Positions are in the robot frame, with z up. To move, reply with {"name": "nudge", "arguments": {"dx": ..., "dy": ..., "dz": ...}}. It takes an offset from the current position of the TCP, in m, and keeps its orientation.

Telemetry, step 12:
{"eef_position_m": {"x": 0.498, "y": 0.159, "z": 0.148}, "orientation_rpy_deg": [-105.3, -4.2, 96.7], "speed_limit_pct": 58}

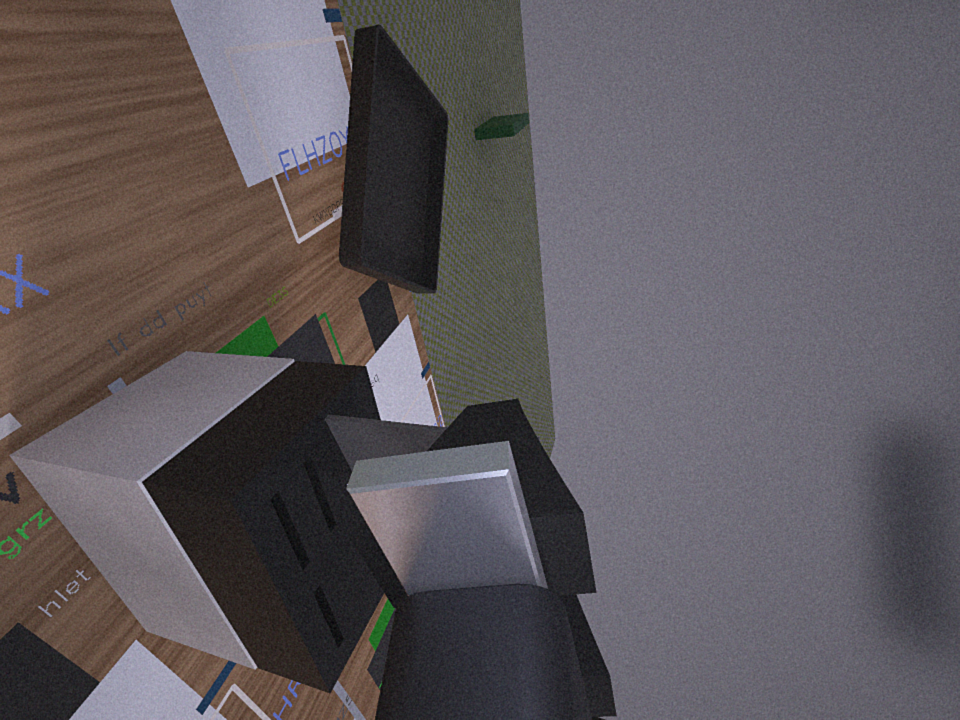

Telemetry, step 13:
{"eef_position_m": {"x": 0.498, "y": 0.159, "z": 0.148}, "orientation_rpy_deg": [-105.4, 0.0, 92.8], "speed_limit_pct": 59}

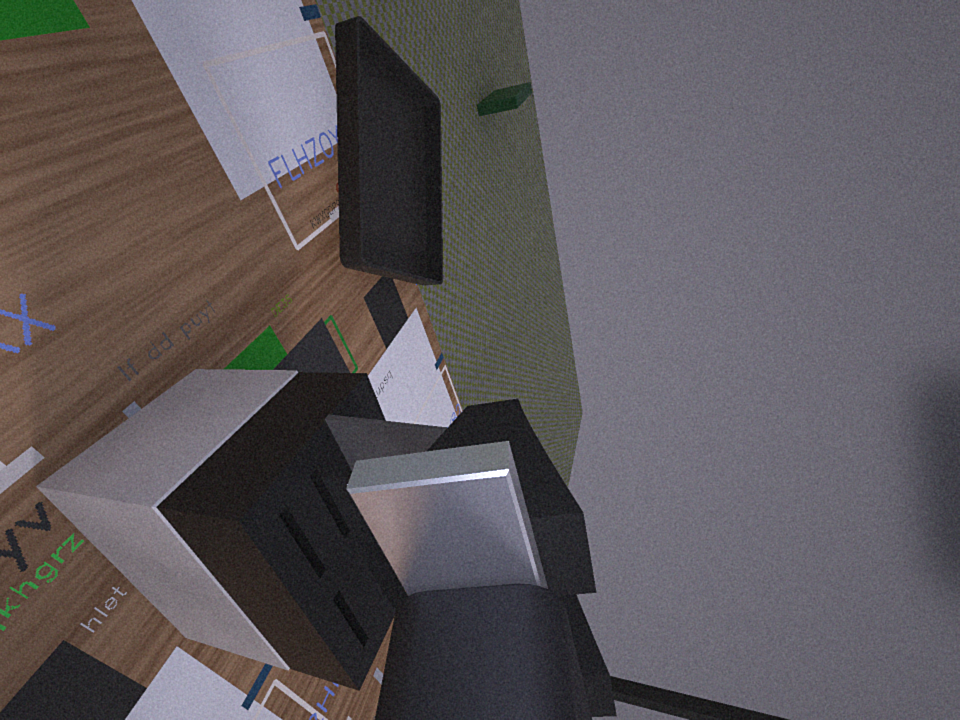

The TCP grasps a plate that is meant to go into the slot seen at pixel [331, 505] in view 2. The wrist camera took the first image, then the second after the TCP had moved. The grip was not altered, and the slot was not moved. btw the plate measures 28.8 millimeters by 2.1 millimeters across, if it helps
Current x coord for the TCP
0.498 m

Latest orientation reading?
[-105.4, 0.0, 92.8]

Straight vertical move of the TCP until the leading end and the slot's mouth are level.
{"name": "nudge", "arguments": {"dx": 0.000, "dy": 0.000, "dz": -0.002}}

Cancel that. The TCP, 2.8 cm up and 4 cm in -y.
{"name": "nudge", "arguments": {"dx": 0.000, "dy": -0.040, "dz": 0.028}}
